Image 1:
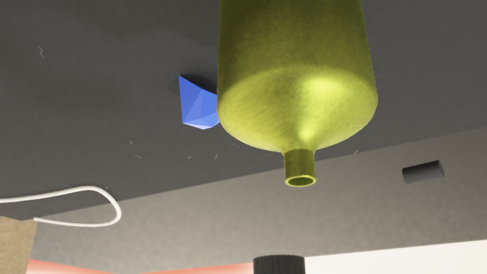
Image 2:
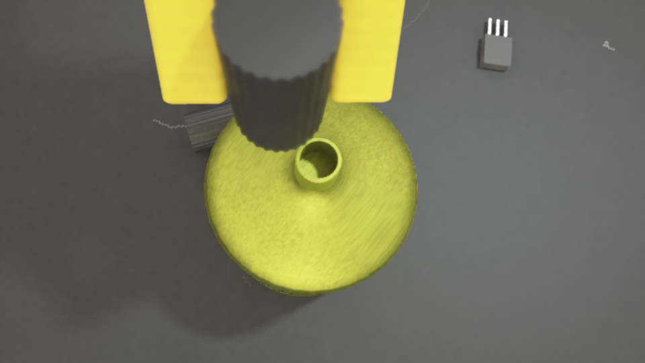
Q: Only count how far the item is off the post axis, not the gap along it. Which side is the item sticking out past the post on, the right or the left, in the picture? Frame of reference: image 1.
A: left

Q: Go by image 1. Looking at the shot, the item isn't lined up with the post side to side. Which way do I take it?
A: Right

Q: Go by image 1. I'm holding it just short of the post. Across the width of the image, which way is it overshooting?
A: To the left.

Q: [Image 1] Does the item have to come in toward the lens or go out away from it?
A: out
